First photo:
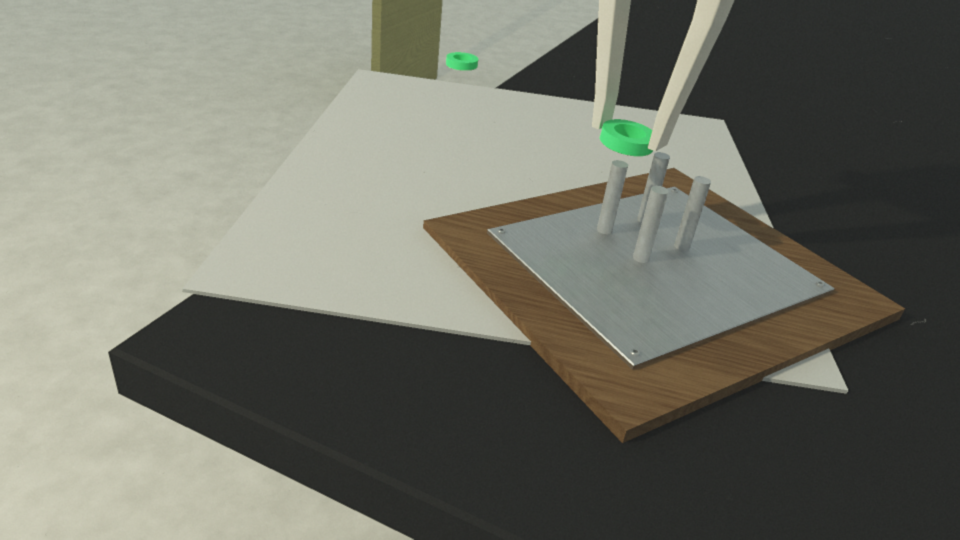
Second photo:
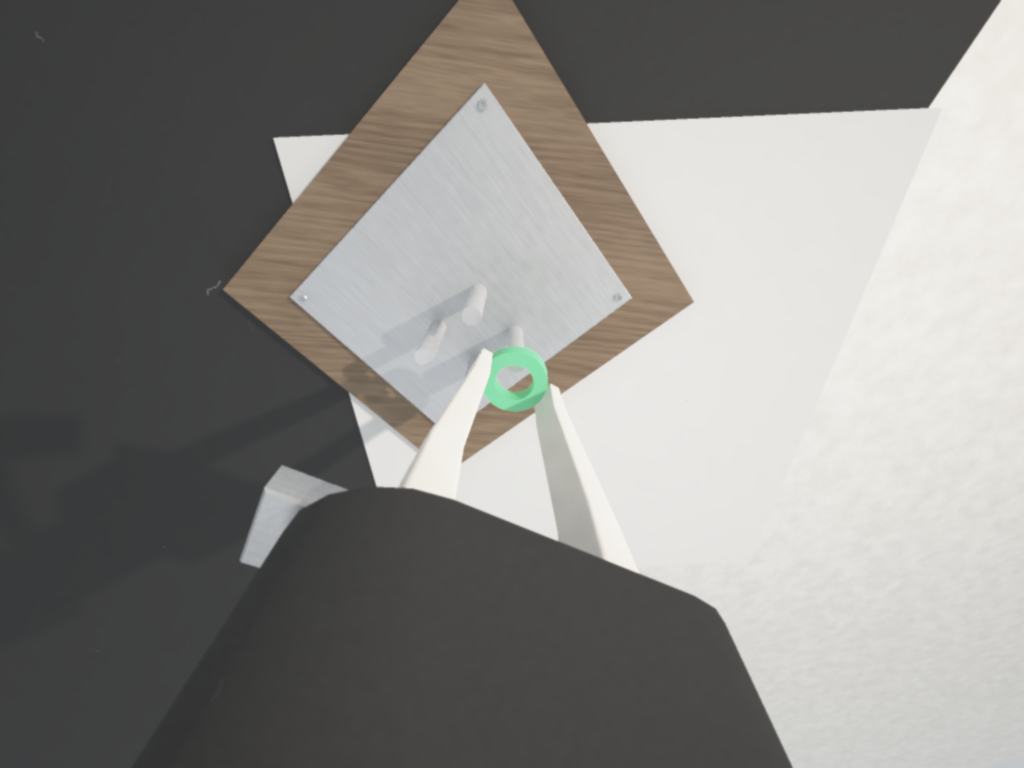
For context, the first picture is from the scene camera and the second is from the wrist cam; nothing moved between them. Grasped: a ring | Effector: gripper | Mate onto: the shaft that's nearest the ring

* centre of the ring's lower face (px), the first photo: (626, 143)
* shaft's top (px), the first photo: (620, 163)
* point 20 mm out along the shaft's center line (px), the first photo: (628, 128)
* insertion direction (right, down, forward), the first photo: [-0.10, 0.82, 0.56]
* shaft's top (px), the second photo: (516, 364)
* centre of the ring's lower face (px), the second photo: (514, 375)
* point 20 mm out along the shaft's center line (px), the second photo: (516, 384)
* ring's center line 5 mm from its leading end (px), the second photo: (514, 380)
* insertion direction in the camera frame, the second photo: [-0.01, -0.49, 0.87]
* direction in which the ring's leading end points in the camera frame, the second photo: [0.05, -0.47, 0.88]
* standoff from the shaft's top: 11.5 mm
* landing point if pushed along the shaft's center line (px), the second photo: (514, 364)
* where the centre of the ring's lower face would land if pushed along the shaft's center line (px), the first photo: (621, 163)
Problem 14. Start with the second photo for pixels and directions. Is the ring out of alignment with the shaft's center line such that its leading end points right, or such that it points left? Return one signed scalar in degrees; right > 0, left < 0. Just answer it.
3.2
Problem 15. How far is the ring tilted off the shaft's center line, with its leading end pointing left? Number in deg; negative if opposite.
-3.2
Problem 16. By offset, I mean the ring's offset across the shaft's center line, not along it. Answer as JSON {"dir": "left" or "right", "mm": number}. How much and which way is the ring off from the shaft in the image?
{"dir": "left", "mm": 0.7}
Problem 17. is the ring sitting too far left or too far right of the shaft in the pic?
too far left
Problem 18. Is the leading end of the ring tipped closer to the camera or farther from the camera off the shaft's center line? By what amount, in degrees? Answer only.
farther, 1.0°
